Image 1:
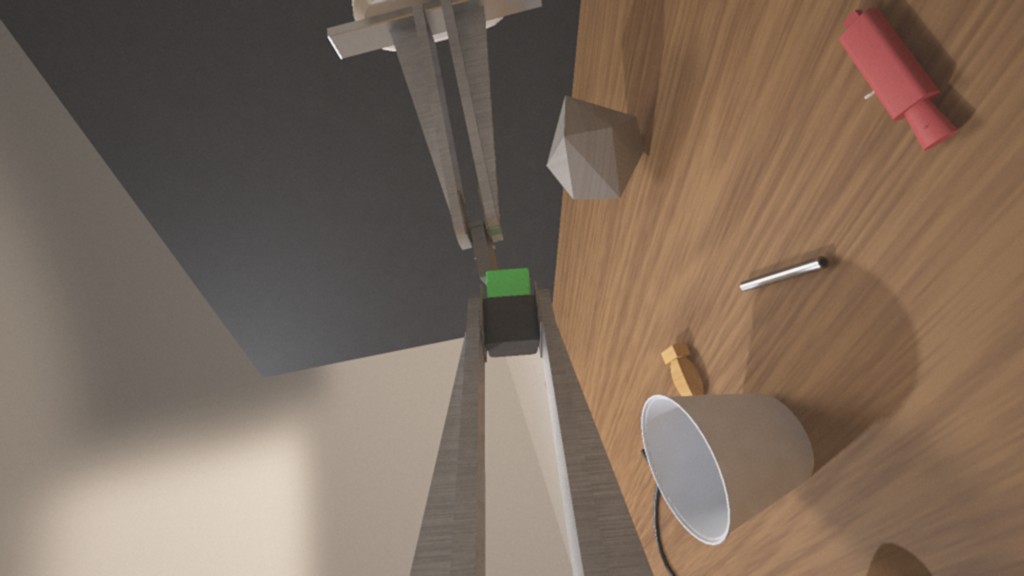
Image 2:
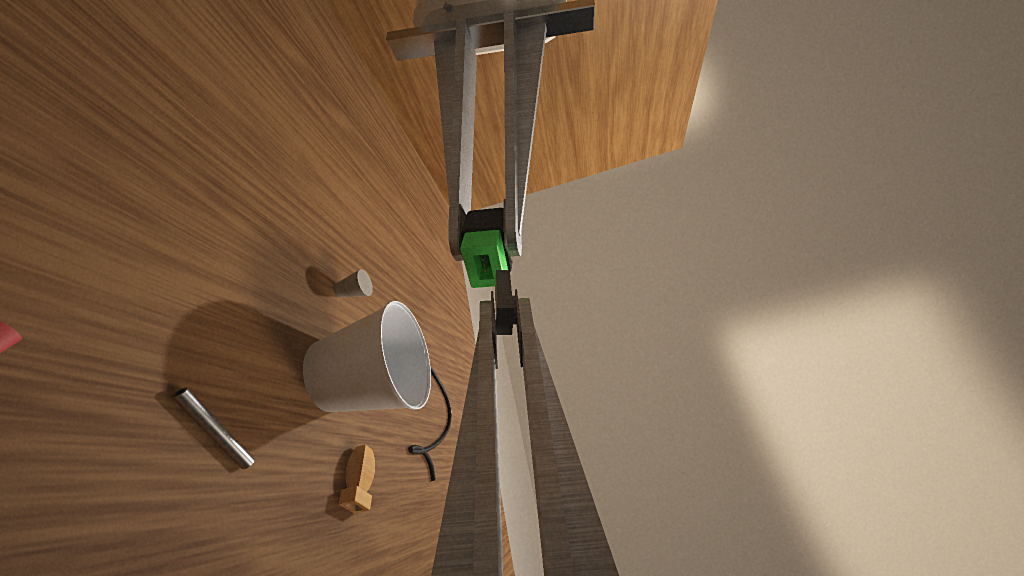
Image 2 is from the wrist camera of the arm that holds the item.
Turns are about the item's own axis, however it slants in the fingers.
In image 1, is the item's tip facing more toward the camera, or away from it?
toward
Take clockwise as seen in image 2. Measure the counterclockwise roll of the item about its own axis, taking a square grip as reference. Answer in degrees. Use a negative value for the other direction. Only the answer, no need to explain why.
-6
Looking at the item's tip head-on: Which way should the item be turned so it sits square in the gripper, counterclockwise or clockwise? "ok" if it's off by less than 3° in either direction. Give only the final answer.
clockwise
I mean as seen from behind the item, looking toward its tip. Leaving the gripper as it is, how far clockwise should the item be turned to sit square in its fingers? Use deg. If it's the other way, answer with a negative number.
-6
